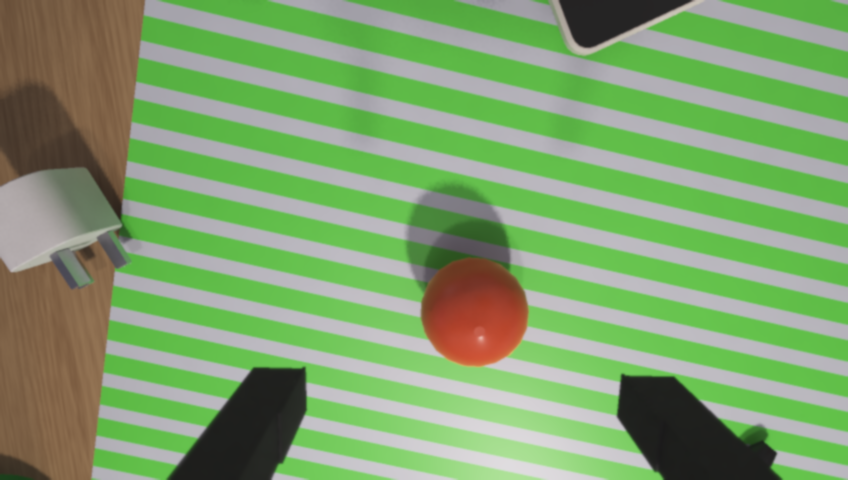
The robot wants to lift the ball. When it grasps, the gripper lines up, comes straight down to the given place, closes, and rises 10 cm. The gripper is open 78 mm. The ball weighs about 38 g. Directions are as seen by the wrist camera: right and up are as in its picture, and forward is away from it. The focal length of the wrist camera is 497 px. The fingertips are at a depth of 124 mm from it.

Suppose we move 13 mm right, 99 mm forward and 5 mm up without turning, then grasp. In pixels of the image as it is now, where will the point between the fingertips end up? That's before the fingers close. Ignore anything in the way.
(474, 312)

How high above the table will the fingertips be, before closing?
30 mm

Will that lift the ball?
Yes

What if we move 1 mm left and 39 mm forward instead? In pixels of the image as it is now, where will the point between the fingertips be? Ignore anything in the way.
(450, 355)

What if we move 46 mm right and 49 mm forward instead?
(582, 348)

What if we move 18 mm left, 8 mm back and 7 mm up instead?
(387, 371)
